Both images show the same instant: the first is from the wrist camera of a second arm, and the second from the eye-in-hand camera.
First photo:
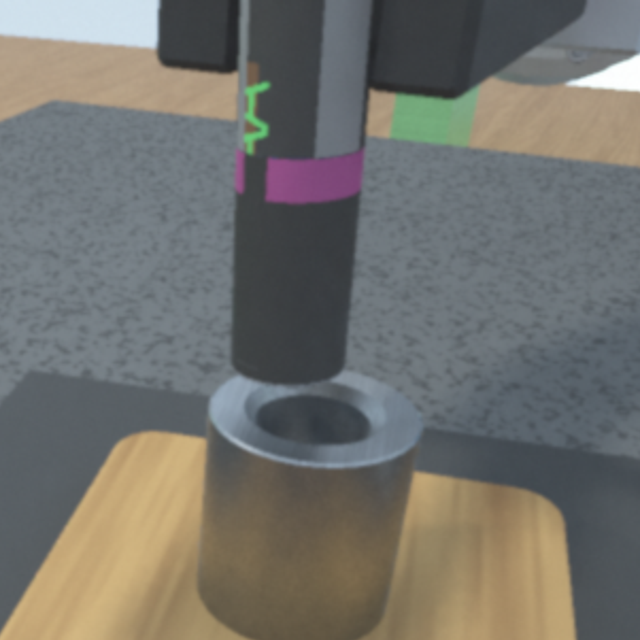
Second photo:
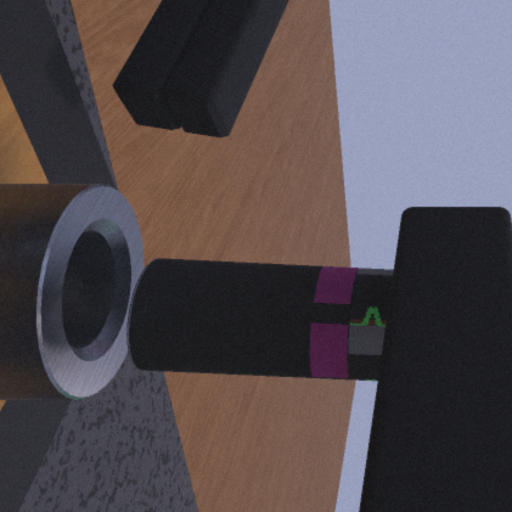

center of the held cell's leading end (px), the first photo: (287,365)
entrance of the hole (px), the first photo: (314,410)
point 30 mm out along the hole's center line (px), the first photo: (338,231)
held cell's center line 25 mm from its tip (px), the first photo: (296,210)
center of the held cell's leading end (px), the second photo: (149,313)
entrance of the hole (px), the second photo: (99,288)
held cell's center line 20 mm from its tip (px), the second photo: (268,318)
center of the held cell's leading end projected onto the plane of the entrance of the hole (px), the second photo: (107,313)
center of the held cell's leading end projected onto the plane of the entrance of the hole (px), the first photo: (282,403)
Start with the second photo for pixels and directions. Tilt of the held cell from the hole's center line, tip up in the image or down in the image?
up
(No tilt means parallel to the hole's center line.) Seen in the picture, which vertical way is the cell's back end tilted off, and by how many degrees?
Down, 3°
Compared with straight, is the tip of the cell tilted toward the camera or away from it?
The tip is tilted 2° toward the camera.
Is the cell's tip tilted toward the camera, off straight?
Yes.
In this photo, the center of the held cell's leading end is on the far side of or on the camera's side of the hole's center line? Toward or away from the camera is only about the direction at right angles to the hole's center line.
far side
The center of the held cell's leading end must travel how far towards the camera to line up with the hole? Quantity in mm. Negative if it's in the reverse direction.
3.6
